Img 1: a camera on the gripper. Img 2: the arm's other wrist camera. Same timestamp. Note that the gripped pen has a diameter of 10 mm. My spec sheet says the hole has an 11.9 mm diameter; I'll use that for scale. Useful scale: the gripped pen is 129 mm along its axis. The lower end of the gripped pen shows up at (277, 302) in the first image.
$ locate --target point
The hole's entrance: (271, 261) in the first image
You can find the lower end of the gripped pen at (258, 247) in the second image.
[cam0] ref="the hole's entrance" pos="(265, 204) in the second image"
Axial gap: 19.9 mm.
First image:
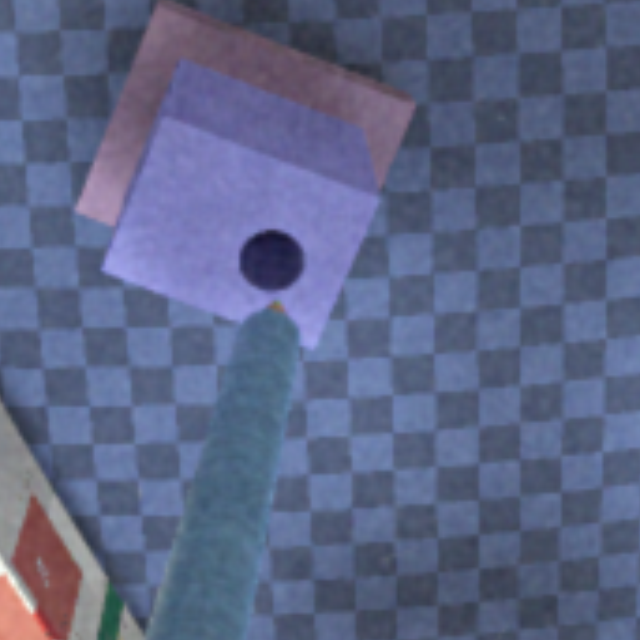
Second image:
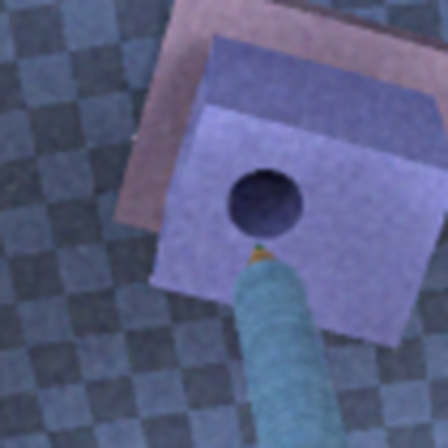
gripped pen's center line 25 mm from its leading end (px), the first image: (264, 356)
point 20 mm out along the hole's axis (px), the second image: (264, 247)
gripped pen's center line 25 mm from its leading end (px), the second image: (273, 315)
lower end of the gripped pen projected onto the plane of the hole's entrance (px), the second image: (259, 204)
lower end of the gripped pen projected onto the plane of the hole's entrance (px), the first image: (276, 261)
